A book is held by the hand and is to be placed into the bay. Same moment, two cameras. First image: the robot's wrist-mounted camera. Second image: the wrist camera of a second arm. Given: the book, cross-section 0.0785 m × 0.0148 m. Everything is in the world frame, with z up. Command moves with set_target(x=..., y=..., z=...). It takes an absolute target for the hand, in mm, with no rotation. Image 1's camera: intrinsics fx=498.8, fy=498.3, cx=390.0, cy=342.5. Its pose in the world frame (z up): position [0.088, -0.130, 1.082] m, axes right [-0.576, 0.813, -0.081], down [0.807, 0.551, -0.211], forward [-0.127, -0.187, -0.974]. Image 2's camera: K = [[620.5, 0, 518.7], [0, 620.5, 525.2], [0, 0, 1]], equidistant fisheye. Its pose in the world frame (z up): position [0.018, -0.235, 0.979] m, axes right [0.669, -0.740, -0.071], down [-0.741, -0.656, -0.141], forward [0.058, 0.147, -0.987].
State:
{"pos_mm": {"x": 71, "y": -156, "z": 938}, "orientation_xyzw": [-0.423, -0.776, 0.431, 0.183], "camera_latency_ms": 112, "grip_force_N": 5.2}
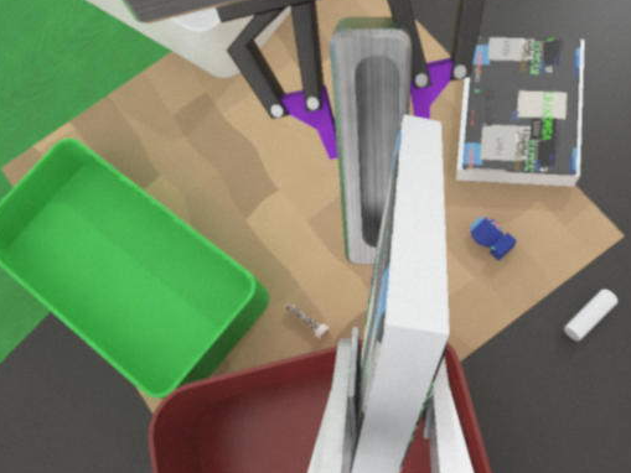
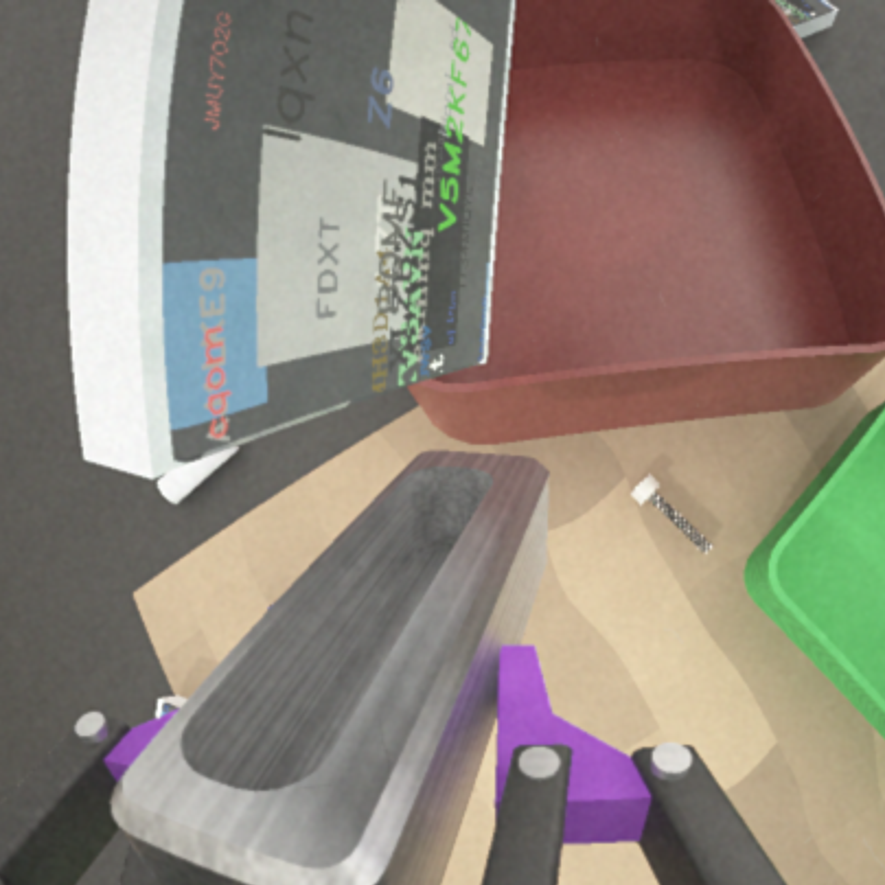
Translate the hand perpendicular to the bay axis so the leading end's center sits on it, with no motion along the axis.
set_target(x=70, y=-167, z=948)
